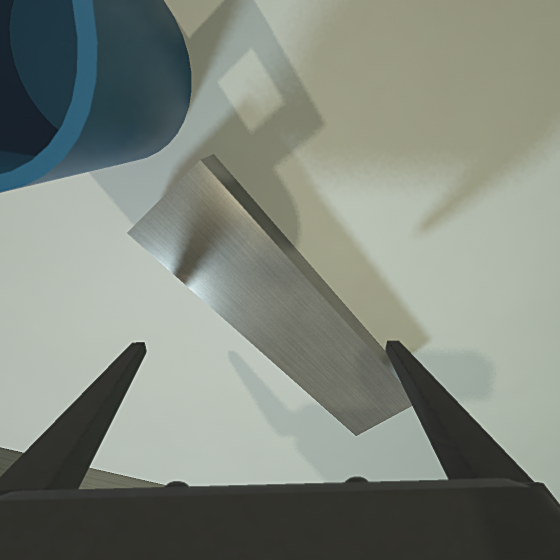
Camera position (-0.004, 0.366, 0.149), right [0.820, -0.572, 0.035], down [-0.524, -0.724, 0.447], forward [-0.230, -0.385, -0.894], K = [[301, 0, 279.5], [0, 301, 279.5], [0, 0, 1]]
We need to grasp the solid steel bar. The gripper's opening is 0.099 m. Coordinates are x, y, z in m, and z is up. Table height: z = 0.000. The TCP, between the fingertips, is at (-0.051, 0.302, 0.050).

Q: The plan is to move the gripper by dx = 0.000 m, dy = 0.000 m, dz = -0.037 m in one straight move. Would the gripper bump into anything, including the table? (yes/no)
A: no
